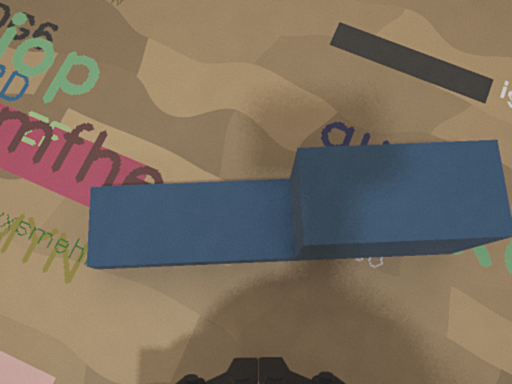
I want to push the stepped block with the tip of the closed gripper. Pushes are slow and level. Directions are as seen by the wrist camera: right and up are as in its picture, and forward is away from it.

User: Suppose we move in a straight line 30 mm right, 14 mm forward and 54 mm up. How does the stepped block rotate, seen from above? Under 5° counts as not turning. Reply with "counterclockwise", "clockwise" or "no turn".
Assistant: no turn

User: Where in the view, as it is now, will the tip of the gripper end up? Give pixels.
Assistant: [338, 216]
